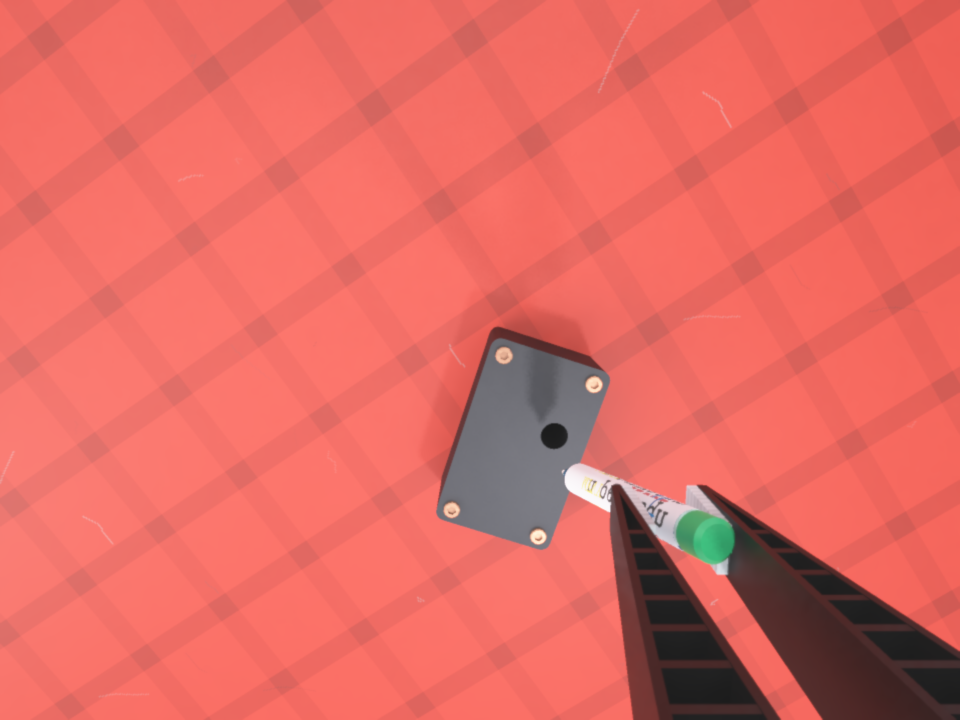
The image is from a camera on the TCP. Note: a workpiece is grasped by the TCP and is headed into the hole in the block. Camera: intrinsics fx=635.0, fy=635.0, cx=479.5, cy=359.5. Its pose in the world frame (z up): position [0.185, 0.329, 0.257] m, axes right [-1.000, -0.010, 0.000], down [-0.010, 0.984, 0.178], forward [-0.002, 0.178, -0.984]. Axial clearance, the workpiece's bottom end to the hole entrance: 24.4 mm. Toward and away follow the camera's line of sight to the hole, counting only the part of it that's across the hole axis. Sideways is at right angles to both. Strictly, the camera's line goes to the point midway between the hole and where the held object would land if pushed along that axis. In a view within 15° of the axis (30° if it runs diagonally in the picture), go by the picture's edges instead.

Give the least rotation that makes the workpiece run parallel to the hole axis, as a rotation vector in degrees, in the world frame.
[-11, 13, 0]

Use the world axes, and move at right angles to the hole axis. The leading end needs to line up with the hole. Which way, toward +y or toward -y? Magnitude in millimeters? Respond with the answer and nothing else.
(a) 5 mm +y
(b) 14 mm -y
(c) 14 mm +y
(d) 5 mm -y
d

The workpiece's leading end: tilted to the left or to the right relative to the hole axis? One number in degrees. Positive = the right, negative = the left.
-16

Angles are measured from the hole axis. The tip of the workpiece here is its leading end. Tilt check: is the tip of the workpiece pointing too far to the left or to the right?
left

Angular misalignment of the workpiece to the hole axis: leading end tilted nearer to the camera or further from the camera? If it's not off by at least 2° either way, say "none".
Further

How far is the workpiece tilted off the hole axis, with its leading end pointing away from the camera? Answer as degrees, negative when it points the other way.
+5

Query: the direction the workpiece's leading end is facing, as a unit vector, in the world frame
[0.22, 0.18, -0.96]

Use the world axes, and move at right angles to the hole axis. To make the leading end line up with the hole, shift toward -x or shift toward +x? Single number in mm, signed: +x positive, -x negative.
0

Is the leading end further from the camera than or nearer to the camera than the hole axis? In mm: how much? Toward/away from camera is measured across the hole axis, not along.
Further, 4 mm

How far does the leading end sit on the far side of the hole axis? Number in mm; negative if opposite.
+4

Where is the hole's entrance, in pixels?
(554, 436)

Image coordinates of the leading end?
(563, 471)

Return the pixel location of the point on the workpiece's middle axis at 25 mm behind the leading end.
(593, 485)

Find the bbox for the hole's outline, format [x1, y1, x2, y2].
[540, 422, 568, 449]

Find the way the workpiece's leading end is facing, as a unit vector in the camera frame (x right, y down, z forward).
[-0.23, 0.01, 0.97]

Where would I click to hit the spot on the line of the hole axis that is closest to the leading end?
(562, 458)

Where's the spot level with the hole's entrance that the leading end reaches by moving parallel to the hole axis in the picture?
(554, 448)

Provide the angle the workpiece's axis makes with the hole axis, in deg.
17°
